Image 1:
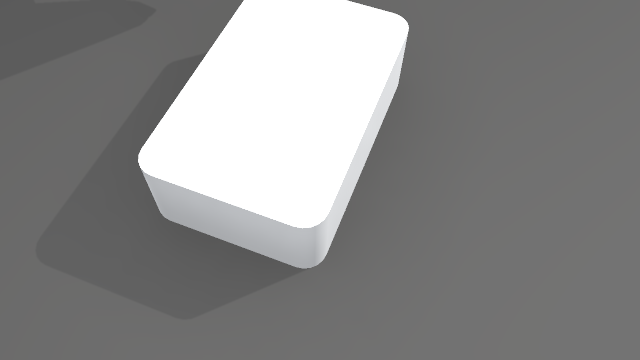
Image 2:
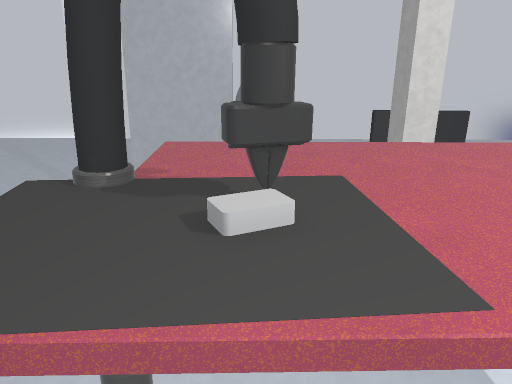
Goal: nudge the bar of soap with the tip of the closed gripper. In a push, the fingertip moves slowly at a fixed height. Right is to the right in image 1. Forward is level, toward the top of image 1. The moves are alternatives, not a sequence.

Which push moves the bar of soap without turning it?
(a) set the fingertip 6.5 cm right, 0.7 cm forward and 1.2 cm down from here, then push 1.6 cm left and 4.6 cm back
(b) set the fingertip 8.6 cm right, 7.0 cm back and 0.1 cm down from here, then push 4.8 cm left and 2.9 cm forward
(a)
